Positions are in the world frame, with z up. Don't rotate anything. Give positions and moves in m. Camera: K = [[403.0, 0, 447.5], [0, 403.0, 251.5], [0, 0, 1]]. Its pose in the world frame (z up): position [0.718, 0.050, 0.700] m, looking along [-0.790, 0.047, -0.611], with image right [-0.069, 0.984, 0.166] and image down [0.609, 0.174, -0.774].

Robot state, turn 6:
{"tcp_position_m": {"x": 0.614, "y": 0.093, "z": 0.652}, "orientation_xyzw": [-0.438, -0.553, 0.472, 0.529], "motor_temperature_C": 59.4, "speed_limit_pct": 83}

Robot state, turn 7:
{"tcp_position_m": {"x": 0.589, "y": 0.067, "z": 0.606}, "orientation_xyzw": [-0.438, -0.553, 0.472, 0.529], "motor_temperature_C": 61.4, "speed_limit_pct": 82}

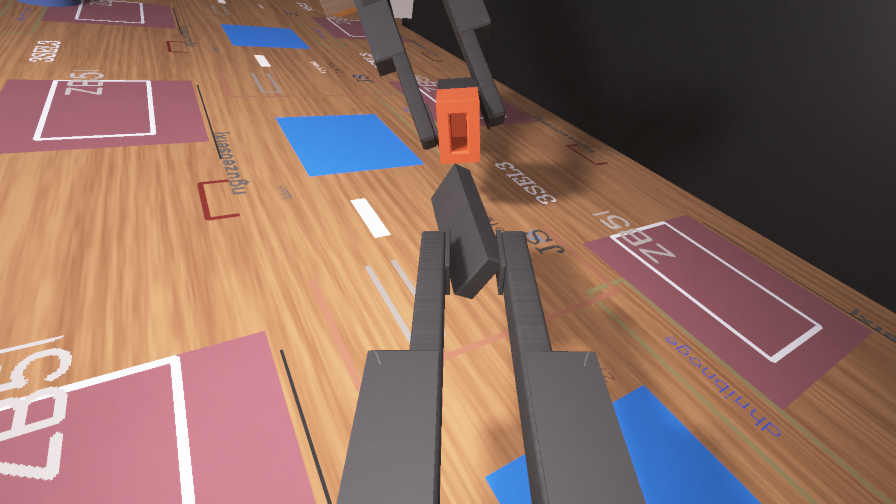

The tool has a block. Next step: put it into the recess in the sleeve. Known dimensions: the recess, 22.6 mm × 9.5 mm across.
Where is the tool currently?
{"x": 0.589, "y": 0.067, "z": 0.606}

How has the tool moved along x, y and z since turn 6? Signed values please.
{"x": -0.025, "y": -0.026, "z": -0.046}
